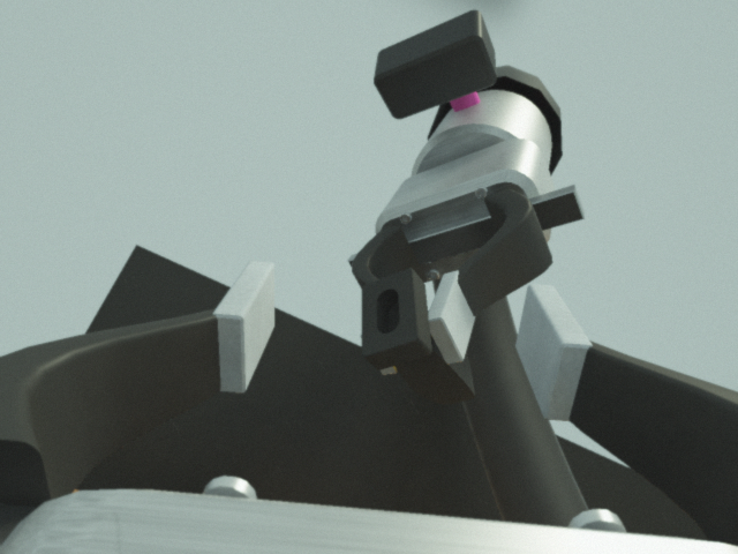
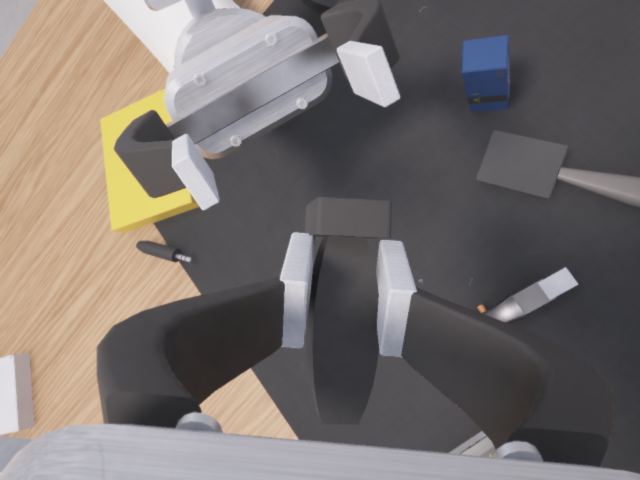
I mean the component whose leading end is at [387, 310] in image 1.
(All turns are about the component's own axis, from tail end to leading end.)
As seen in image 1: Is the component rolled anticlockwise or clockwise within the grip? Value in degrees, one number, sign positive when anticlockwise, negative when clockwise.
8
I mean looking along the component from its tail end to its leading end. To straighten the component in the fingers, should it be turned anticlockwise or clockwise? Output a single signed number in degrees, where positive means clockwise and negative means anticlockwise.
-8
